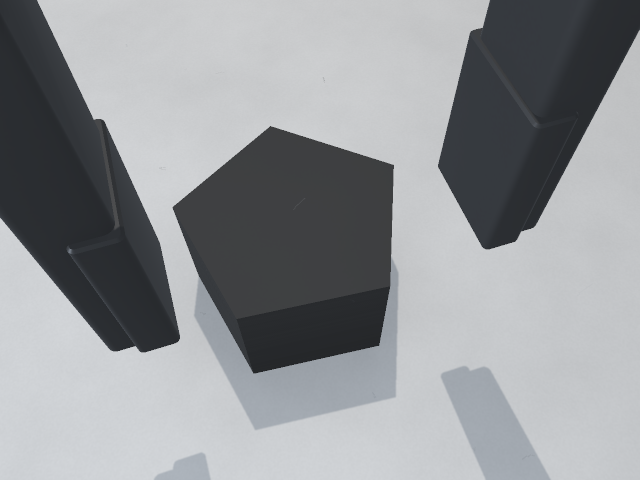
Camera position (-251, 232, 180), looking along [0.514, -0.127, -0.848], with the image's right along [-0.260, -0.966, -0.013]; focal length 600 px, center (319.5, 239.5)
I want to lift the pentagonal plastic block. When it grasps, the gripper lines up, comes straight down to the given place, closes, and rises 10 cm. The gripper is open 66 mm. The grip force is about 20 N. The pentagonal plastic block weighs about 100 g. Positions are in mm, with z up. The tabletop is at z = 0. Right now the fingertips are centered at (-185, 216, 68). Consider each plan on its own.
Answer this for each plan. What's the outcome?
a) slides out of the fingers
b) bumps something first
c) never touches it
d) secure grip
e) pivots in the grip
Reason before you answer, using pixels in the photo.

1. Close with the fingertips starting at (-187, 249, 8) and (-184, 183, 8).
Open fingertips: (216, 385) and (424, 320)
Their height above the table: 8 mm
Way in: clear.
The fingers overlap it by 33 mm from their tips.
Width at the pads: 47 mm
Once gripped, the pads press on it about 20° from head-on.
Weight: about 100 g
Center of mass: (296, 252), 26 mm horizontally from the middle of where it's gripped
The pads can hold that.
Answer: d

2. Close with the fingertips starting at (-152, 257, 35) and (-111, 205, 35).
Open fingertips: (152, 244) and (293, 107)
Their height above the table: 35 mm
Way in: clear.
The fingers overlap it by 6 mm from their tips.
Width at the pads: 46 mm
Once gripped, the pads press on it about 20° from head-on.
Weight: about 100 g
Center of mass: (296, 252), 24 mm horizontally from the middle of where it's gripped
The pads can hold that.
Answer: d

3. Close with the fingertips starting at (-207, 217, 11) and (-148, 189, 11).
Open fingertips: (339, 419) and (371, 224)
Their height above the table: 11 mm
Way in: a finger hits the pentagonal plastic block at (340, 148).
Answer: b
